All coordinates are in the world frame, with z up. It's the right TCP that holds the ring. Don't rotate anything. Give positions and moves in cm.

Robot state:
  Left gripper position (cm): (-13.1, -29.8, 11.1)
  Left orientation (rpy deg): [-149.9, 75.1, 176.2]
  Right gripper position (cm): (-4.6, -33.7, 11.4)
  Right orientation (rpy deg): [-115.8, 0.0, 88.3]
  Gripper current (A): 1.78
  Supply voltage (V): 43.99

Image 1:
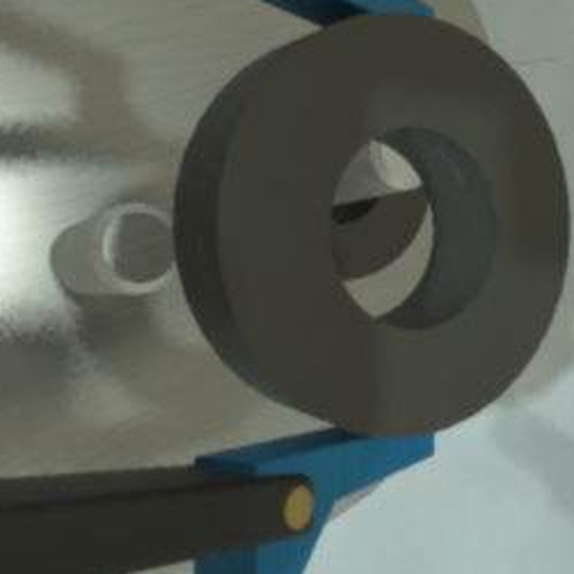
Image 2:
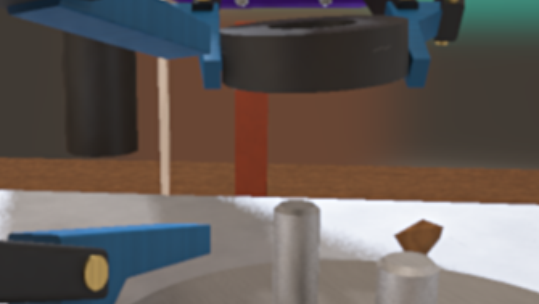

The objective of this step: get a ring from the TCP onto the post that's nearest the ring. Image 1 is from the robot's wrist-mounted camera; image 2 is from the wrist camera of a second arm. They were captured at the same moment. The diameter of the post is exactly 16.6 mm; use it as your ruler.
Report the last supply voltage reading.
43.99 V

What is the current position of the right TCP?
(-4.6, -33.7, 11.4)

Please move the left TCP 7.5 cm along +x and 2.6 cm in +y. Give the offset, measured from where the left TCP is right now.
(7.5, 2.6, 0.0)
